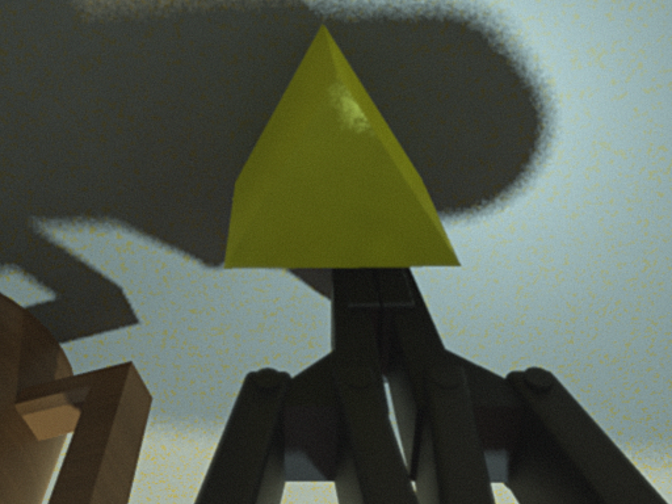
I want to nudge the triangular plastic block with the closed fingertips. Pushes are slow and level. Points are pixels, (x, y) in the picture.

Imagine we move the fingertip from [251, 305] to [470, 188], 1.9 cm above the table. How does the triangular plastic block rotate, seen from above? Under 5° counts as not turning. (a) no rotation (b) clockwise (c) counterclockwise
c
